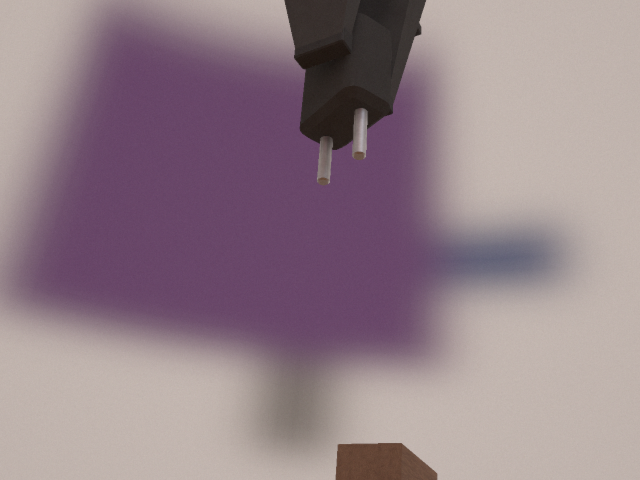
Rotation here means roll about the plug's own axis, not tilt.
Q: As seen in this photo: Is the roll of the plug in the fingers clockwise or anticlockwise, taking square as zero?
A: Anticlockwise

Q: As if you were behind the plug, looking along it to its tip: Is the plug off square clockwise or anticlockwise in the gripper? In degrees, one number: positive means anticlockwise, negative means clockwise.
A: -25
